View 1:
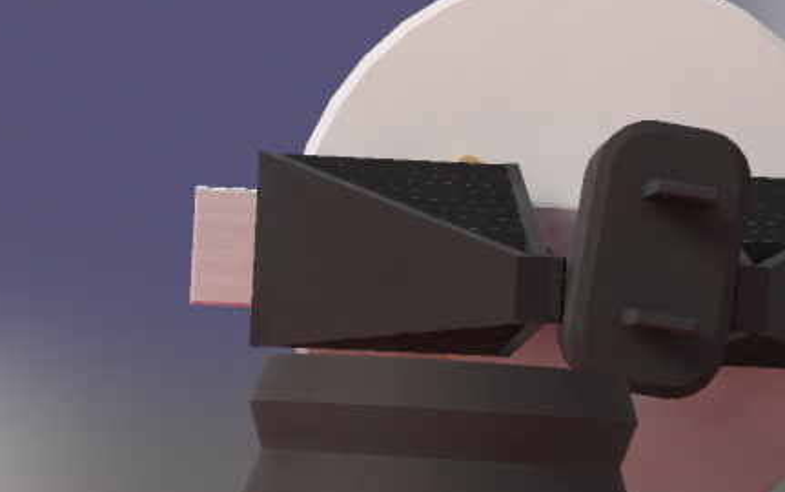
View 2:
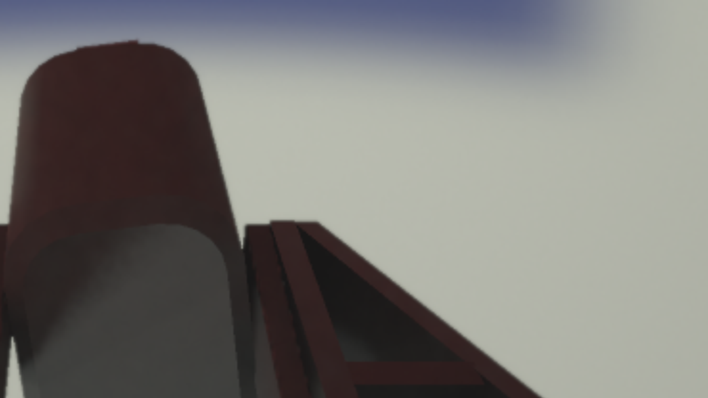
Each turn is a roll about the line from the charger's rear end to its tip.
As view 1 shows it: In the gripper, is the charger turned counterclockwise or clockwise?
Clockwise

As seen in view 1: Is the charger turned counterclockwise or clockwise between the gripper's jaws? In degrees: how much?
7.2° clockwise

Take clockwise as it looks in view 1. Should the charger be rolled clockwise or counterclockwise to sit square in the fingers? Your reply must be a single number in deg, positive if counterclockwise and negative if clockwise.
+7.2

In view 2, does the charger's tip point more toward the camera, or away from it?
Away

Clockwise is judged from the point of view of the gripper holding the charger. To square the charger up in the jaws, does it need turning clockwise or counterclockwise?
Clockwise
